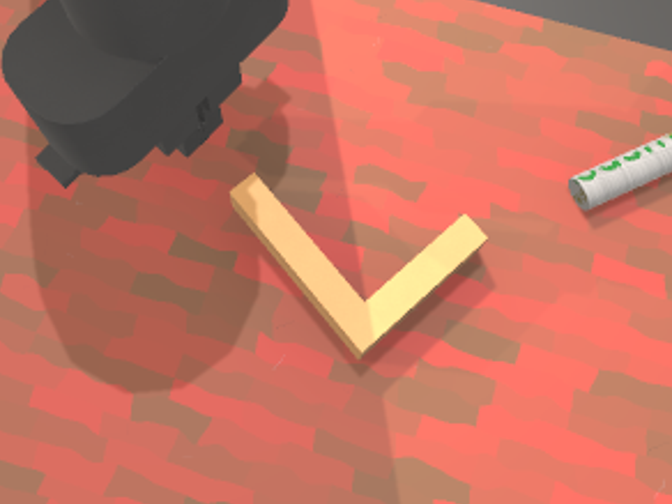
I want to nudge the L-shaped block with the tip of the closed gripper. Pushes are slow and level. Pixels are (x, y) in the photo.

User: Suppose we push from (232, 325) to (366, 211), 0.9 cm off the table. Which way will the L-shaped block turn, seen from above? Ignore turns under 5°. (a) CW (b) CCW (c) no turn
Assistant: a
